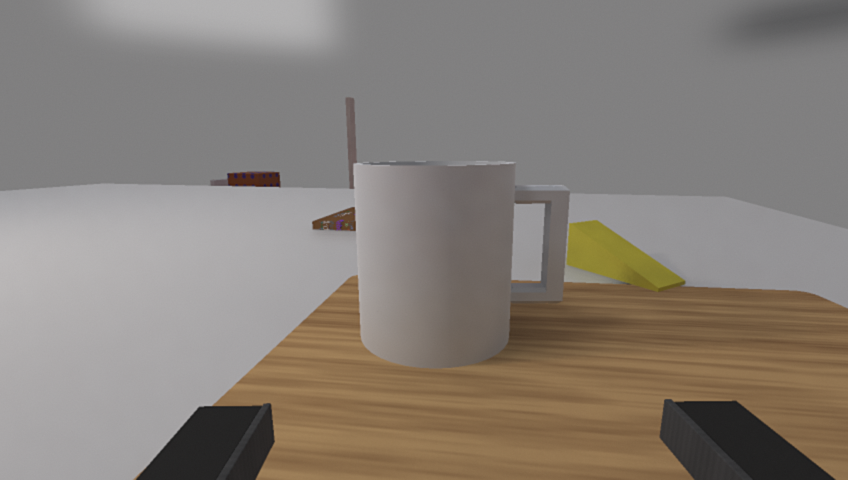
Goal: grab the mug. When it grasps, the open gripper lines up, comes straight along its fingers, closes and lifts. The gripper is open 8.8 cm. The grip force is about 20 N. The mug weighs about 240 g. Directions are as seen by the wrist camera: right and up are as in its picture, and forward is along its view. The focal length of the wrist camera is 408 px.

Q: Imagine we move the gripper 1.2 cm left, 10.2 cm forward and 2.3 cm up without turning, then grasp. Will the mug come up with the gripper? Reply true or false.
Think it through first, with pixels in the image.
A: Open fingertips: (327, 278) and (512, 277)
Their height above the table: 4.0 cm
Way in: clear.
The fingers overlap it by 1.2 cm from their tips.
They only catch its edge, so the first finger pushes it aside.
Answer: false

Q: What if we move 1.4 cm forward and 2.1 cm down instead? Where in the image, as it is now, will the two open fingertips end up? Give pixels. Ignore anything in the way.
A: (293, 477) and (629, 474)

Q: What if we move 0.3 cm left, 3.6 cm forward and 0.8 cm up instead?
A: (307, 346) and (587, 343)
